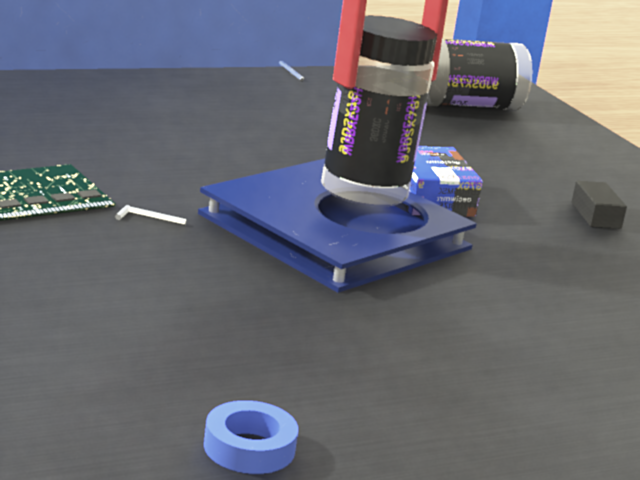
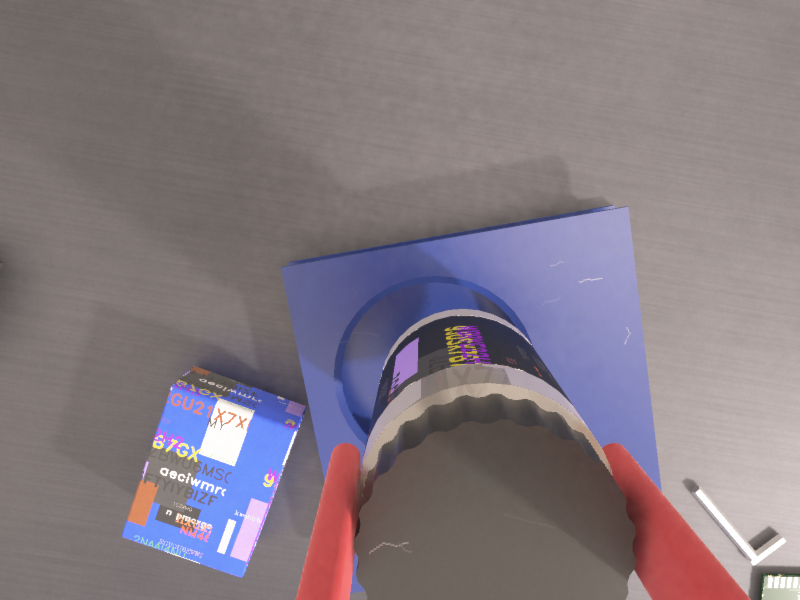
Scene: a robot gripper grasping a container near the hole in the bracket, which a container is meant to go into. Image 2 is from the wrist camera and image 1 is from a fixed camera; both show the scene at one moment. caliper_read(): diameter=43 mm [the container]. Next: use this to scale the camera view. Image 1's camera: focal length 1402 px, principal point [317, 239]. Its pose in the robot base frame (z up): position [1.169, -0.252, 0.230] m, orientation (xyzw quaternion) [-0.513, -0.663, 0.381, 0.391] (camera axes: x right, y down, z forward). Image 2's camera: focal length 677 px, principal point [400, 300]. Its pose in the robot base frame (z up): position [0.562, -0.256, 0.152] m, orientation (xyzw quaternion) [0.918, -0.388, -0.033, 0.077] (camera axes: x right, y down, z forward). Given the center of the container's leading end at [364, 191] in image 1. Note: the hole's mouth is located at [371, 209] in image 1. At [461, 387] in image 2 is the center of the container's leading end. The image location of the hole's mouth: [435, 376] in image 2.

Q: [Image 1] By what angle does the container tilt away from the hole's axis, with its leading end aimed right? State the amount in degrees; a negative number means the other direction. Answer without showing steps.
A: -1
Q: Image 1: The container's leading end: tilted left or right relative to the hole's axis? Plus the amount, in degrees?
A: Left, 1°
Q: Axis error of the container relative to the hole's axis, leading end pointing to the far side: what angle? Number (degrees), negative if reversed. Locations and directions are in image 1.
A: -1
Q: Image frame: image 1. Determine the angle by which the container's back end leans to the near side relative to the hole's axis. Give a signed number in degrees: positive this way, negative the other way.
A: -1
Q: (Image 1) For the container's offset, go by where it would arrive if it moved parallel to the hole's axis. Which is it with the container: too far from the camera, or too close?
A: Too close to the camera, 4.2 mm.
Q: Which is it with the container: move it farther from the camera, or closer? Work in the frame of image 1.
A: Move it farther from the camera, 4.2 mm.
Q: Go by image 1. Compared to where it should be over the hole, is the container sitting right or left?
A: left
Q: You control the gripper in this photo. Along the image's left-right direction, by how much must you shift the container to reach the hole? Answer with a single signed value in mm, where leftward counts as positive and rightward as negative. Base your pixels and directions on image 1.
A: -4.9 mm
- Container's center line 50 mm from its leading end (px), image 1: [382, 93]
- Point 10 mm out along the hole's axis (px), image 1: [374, 190]
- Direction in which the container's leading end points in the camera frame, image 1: [-0.16, 0.91, 0.39]
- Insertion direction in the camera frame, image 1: [-0.13, 0.91, 0.40]
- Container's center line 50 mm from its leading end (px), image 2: [476, 464]
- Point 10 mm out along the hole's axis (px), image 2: [437, 387]
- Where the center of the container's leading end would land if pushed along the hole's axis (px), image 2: [458, 376]
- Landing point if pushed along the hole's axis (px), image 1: [361, 211]
